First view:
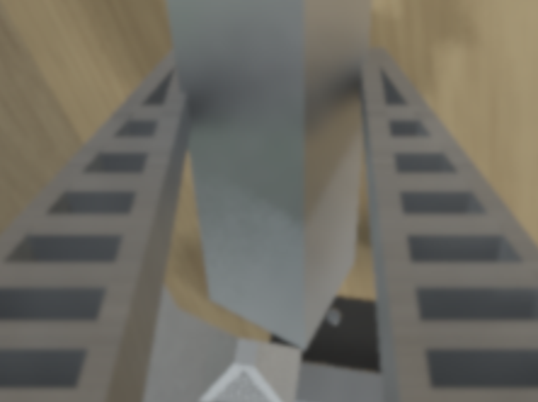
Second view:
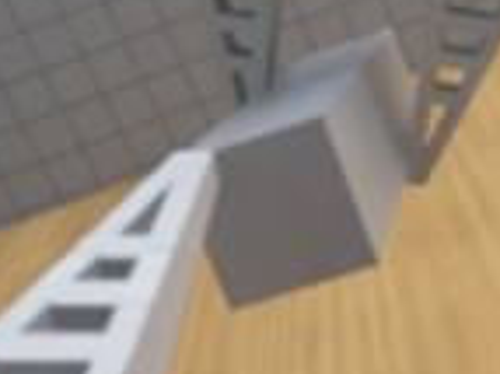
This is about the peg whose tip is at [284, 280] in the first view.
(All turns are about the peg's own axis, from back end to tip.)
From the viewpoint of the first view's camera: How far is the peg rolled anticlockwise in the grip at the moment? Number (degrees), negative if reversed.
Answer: -28
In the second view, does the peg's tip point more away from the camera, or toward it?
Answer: toward
